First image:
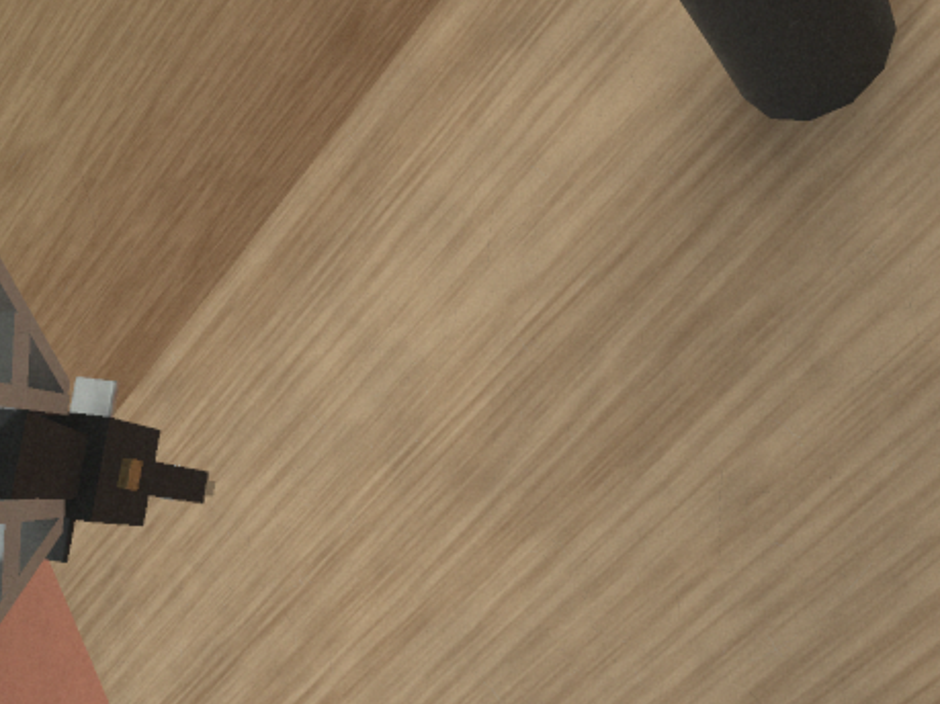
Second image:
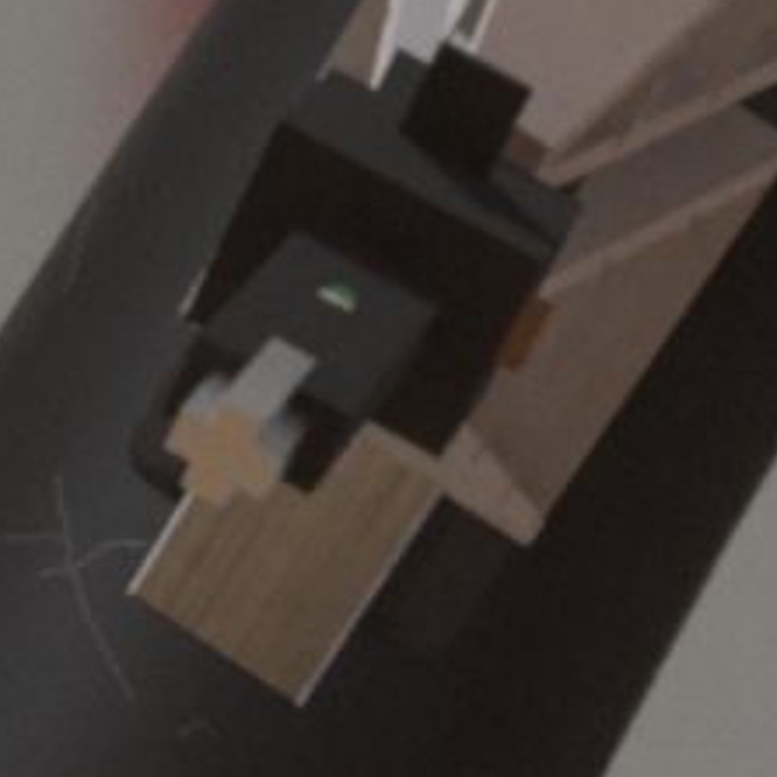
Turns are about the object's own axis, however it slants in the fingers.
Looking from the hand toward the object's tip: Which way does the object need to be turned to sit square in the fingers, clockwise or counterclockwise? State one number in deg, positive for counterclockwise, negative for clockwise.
5
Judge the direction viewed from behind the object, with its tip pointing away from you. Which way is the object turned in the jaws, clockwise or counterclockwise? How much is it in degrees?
5° clockwise
